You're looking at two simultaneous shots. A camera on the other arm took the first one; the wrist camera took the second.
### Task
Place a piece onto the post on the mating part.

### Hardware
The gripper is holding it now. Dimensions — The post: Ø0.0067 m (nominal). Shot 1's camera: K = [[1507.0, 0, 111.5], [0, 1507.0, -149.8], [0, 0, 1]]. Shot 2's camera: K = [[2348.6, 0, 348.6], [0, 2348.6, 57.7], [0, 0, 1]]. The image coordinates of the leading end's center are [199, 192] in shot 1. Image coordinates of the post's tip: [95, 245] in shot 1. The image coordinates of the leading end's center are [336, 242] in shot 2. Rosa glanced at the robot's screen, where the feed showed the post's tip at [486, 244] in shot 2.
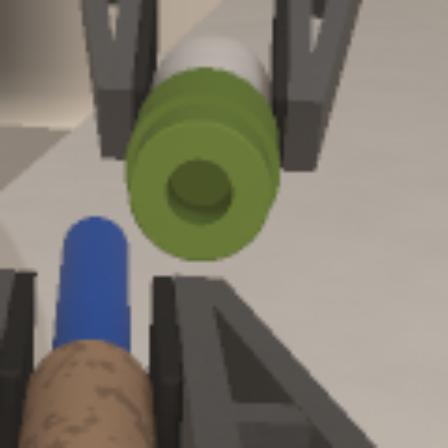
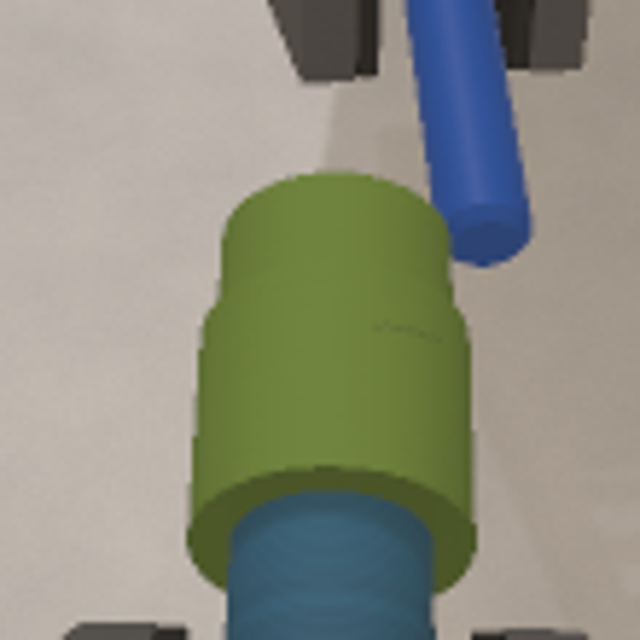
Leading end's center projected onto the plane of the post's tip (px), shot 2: [332, 205]
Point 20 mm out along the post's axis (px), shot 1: [98, 187]
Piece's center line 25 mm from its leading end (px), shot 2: [330, 580]
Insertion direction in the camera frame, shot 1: [0.00, 0.08, -1.00]
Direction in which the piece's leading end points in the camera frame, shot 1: [-0.09, 0.06, -0.99]
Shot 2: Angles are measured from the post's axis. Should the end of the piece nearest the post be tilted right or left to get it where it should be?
left
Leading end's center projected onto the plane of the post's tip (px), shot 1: [201, 201]
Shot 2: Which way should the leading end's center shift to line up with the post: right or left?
Right
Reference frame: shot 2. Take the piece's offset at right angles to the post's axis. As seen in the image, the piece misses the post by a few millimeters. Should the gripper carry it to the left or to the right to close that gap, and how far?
To the right, 9.9 mm
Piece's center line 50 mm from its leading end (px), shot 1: [212, 89]
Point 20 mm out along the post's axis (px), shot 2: [525, 493]
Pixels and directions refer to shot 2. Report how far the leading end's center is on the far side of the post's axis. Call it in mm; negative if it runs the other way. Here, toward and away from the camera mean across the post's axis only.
-6.2
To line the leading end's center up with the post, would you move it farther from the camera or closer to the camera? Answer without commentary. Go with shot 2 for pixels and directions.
Farther
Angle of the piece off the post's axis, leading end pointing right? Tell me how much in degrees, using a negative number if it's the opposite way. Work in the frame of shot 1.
-5
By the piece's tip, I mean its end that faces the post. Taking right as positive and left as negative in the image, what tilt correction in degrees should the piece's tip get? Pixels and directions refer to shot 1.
5°
